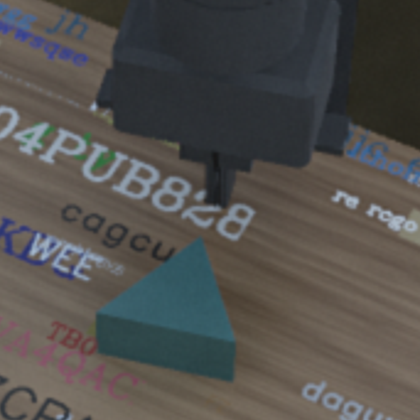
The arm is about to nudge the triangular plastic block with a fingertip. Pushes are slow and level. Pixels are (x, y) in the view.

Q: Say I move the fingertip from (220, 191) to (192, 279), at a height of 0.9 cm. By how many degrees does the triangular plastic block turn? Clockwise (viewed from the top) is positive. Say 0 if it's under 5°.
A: 0
